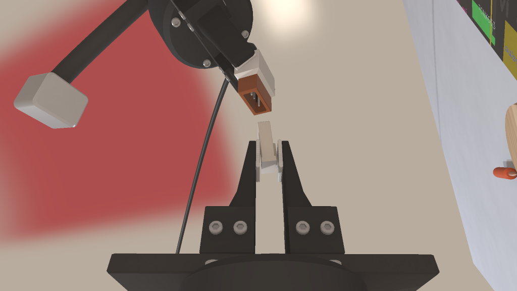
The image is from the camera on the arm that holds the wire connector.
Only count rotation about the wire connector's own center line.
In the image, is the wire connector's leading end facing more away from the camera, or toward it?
away
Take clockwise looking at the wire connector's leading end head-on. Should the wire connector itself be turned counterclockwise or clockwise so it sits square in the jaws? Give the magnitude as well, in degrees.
0 degrees
